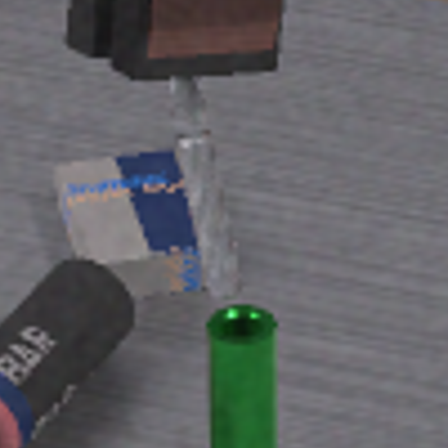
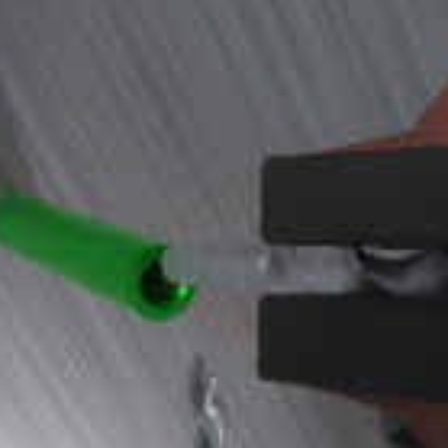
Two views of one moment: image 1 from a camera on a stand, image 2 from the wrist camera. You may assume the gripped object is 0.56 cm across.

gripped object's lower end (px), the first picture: [226, 292]
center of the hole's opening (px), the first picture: [241, 324]
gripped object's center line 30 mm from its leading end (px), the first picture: [189, 125]
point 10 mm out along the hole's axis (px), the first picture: [241, 272]
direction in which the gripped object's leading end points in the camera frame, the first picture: [0.20, 0.81, 0.55]
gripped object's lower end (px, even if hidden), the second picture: [178, 263]
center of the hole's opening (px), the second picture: [163, 282]
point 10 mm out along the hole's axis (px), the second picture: [199, 298]
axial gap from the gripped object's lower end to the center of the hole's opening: 4 mm
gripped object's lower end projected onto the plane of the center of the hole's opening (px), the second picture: [163, 257]
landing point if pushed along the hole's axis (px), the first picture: [226, 315]
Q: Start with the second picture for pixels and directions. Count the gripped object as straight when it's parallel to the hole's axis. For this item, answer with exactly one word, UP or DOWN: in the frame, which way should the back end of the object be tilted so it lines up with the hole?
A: DOWN
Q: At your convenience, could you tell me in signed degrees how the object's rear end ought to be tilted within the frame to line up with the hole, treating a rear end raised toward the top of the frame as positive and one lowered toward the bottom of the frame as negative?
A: -7.4°
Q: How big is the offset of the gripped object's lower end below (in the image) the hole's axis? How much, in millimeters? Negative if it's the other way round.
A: -3
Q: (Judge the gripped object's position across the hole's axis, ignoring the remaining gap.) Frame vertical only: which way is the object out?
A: Toward the top
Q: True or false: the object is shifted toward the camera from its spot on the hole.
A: True
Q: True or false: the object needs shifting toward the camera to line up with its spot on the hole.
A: False
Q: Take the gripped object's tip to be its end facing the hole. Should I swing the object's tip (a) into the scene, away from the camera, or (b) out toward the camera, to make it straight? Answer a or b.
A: b
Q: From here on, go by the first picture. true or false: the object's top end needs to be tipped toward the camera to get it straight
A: true
